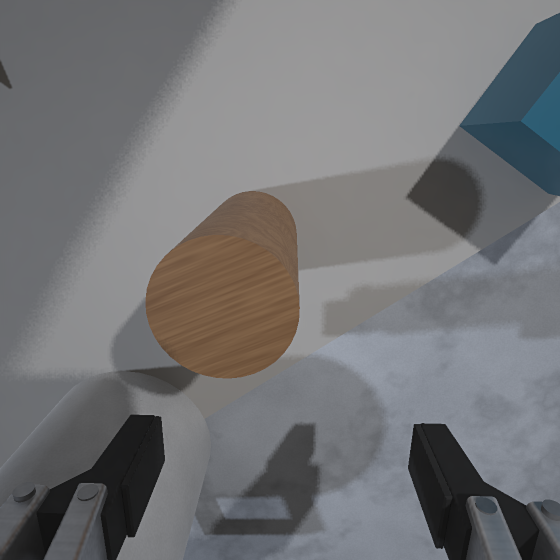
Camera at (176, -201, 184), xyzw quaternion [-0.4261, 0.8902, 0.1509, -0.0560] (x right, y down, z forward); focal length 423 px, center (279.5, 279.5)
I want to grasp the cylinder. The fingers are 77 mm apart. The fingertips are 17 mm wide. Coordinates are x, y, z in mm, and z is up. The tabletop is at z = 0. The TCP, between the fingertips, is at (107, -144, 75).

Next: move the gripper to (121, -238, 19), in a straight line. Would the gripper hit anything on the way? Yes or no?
Yes

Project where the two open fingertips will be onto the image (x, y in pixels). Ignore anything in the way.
(356, 191) and (559, 194)
